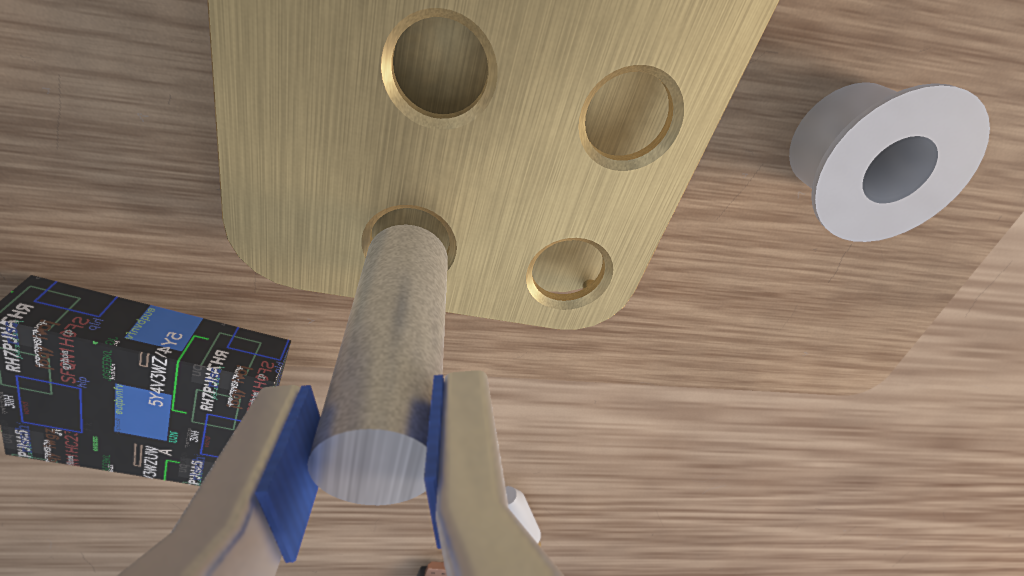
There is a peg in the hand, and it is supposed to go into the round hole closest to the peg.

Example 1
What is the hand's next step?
It's lined up and straight, so guide it straight in.
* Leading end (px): [407, 259]
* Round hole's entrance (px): [409, 247]
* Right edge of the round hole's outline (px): [449, 253]
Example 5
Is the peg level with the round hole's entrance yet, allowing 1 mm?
No
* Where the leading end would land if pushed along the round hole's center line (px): [409, 246]
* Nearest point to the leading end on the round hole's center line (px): [407, 259]
